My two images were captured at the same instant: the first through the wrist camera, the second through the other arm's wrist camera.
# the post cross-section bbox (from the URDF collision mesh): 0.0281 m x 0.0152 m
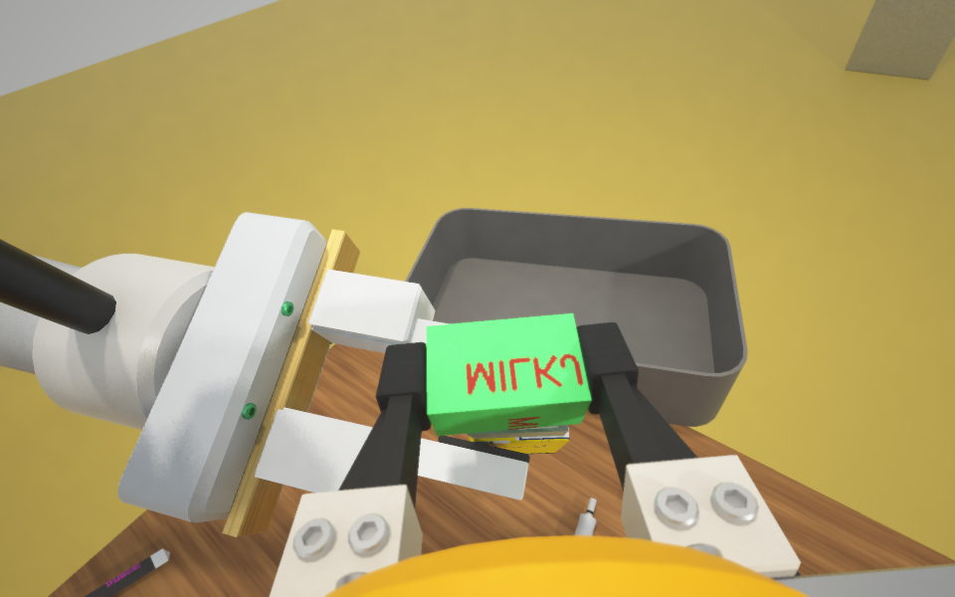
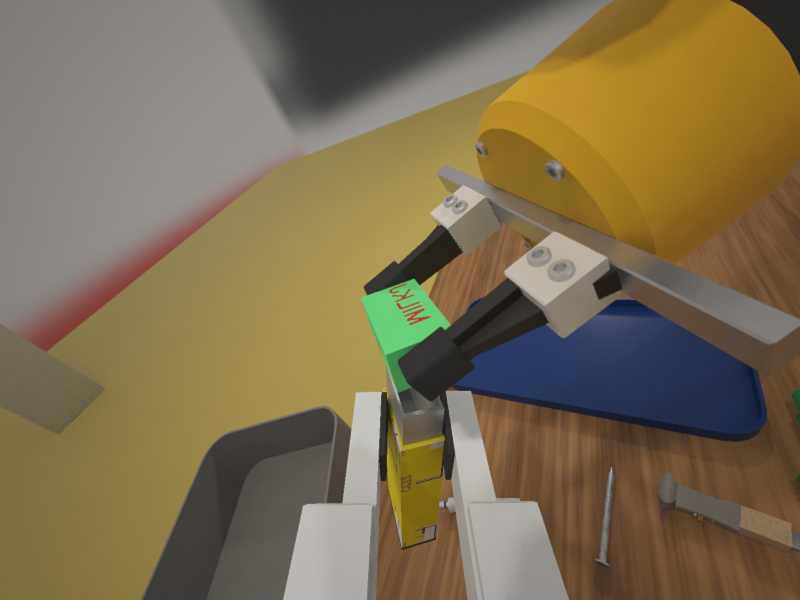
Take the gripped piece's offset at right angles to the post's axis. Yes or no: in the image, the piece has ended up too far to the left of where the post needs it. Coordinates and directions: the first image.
Yes
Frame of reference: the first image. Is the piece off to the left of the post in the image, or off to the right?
It's off to the left.
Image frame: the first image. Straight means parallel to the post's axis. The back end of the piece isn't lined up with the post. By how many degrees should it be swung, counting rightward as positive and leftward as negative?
-3°
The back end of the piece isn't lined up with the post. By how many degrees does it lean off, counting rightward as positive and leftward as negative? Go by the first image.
+3°
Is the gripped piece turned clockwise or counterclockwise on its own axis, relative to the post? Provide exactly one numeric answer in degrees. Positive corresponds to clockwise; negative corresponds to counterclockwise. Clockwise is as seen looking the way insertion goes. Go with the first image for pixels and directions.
-3
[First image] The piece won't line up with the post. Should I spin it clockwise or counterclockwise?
Spin it 3° clockwise.
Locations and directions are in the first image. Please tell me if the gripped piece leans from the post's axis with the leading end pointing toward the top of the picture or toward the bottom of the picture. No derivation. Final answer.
Down
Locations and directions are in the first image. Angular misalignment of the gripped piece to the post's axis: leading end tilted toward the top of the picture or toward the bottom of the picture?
Down
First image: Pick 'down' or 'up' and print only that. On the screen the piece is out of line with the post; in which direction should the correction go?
down
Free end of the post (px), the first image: (515, 405)
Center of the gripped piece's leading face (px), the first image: (504, 388)
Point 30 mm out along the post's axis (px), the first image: (511, 386)
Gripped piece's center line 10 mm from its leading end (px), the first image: (504, 372)
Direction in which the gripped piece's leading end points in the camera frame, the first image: [0.05, 0.53, 0.84]
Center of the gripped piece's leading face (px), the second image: (411, 348)
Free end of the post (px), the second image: (412, 383)
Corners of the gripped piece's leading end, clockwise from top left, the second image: (372, 331), (421, 313), (460, 368), (398, 393)
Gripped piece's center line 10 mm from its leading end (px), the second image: (405, 325)
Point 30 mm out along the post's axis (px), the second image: (413, 322)
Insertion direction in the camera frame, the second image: [0.01, 0.83, 0.56]
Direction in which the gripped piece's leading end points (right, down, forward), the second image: [0.21, 0.81, 0.54]
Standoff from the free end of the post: 20.4 mm
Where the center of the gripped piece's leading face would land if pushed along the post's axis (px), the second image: (411, 388)
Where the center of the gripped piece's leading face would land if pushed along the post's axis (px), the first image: (508, 400)
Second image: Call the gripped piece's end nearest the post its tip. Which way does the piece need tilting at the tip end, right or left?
Left
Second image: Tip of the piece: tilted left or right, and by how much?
Right by 12°
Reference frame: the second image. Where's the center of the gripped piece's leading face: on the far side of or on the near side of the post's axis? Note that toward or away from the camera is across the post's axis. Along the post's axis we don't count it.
Near side
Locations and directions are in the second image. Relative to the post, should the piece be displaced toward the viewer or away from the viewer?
Away from the viewer
